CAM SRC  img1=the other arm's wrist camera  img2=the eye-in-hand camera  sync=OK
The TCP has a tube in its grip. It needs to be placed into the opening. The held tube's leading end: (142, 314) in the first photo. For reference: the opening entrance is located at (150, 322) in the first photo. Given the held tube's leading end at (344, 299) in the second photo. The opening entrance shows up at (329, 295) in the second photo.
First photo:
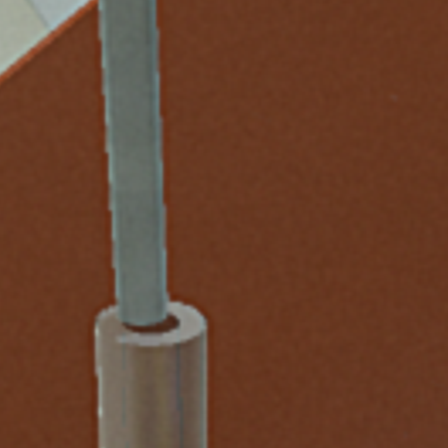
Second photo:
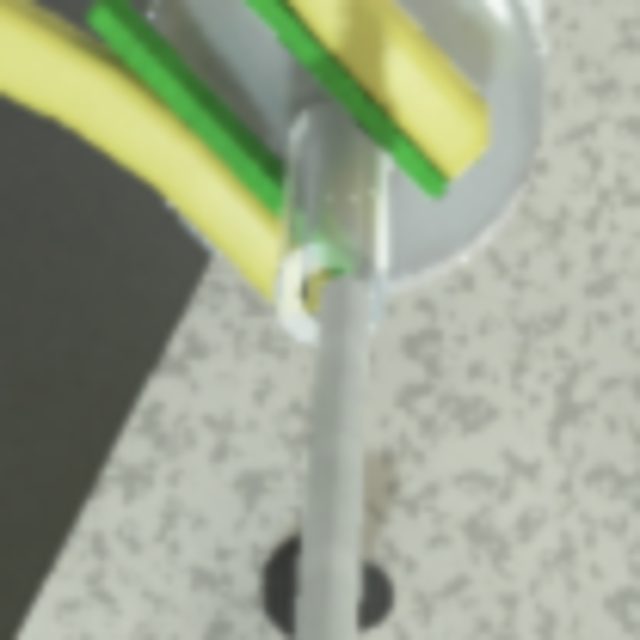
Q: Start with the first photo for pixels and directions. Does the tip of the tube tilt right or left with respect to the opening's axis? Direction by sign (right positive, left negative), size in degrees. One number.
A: 1.4
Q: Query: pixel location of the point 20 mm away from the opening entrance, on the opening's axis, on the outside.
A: (146, 85)
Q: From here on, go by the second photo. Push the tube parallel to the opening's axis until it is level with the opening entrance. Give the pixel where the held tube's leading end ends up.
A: (344, 298)
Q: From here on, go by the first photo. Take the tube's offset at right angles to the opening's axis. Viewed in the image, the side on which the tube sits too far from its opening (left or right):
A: Left
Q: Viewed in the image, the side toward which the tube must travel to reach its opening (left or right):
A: Right
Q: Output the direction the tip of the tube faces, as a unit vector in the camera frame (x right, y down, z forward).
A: [0.01, 0.81, 0.59]
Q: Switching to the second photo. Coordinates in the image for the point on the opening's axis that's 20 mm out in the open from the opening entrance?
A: (322, 404)
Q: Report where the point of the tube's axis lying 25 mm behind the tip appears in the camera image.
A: (337, 429)
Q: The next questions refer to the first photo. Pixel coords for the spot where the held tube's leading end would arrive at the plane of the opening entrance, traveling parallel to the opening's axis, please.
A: (142, 316)
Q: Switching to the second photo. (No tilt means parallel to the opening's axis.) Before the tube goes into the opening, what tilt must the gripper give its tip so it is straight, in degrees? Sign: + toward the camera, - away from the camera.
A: +1.7°
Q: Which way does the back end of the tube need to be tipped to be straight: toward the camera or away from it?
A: The back end needs to be tipped away from the camera.
